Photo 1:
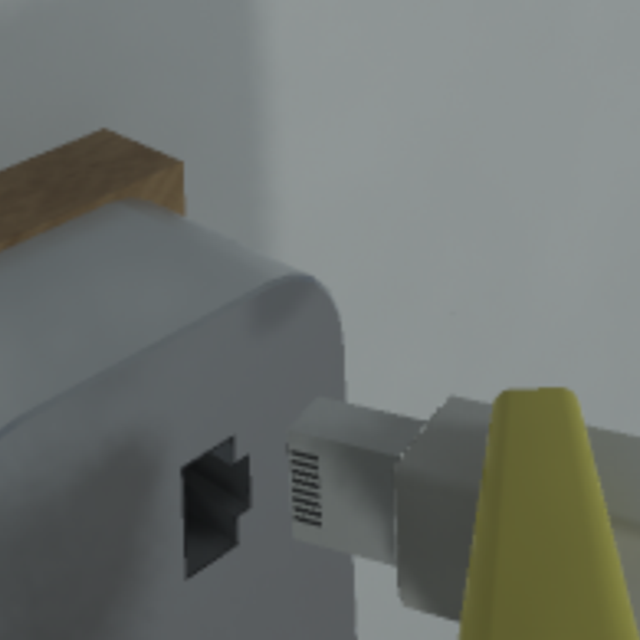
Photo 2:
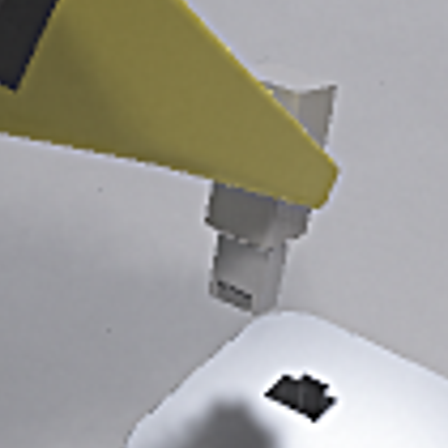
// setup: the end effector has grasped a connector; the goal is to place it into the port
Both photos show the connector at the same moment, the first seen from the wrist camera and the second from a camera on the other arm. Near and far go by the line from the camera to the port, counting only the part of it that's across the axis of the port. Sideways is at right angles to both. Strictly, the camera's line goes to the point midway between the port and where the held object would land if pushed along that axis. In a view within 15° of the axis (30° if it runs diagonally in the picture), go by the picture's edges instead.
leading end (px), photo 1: [304, 465]
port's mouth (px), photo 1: [210, 506]
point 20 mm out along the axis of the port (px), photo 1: [323, 580]
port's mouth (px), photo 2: [300, 397]
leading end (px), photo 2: [241, 301]
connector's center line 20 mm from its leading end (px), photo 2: [260, 205]
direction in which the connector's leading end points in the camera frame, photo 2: [-0.20, 0.88, 0.44]
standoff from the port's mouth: 19.9 mm
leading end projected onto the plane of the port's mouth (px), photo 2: [241, 375]
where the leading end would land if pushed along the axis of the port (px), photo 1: [192, 400]

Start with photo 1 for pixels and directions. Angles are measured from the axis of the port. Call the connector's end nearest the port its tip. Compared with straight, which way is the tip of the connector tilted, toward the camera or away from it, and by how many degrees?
Toward the camera, 12°

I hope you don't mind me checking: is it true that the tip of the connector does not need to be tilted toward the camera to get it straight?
Yes

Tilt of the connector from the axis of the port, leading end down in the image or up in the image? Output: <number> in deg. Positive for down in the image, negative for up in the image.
12

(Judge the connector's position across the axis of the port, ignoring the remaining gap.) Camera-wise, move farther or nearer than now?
Farther

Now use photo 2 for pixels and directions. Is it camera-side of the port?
No.

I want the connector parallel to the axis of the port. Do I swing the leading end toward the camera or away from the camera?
away

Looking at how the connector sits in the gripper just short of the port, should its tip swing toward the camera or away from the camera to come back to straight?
Its tip should swing 15° away from the camera.
